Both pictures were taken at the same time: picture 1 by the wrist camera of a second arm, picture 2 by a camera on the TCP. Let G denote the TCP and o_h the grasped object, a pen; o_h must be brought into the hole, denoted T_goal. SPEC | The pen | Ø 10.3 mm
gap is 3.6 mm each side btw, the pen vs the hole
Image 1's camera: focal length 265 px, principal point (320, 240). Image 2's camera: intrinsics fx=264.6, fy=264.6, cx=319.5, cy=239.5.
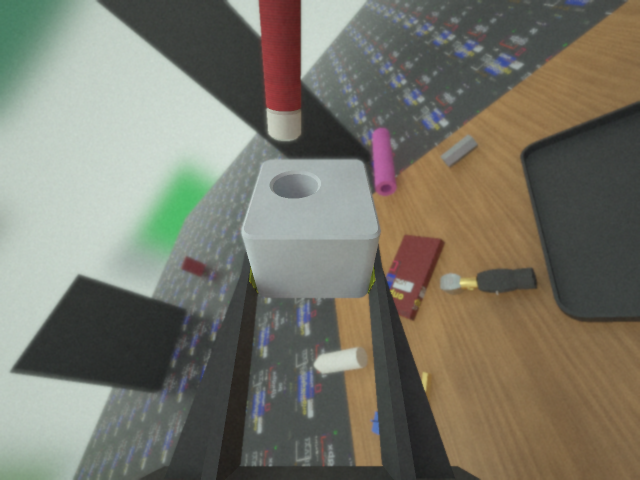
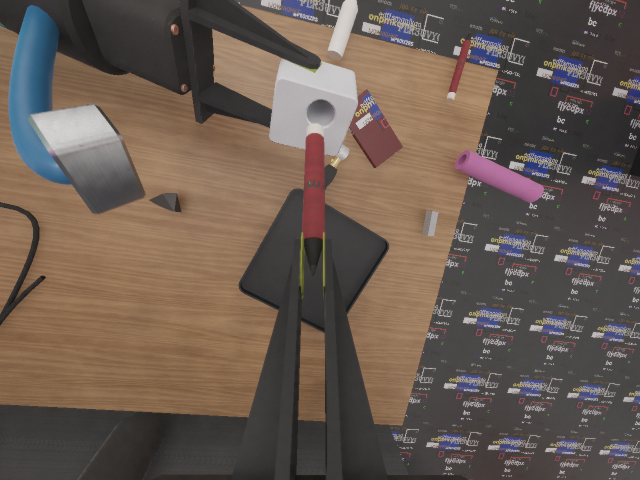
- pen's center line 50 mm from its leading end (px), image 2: (314, 199)
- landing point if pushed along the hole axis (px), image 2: (316, 110)
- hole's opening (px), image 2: (320, 114)

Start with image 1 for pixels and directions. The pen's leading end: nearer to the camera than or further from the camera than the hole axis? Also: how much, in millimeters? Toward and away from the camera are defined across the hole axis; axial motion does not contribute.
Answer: nearer, 3.0 mm

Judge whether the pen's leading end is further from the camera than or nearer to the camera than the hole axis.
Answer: nearer
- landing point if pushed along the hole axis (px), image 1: (289, 188)
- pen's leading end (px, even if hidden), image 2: (315, 130)
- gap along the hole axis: 19.7 mm
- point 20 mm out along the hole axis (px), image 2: (319, 134)
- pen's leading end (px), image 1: (284, 135)
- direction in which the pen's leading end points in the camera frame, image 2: [0.00, -0.87, 0.50]
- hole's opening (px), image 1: (295, 183)

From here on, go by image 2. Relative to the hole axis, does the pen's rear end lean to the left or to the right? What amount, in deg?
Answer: right, 2 deg

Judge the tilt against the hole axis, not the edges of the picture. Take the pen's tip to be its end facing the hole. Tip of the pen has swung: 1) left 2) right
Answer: 1

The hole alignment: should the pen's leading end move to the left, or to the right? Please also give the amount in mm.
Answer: right, 2.8 mm

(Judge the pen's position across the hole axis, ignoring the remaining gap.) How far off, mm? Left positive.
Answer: 2.8 mm
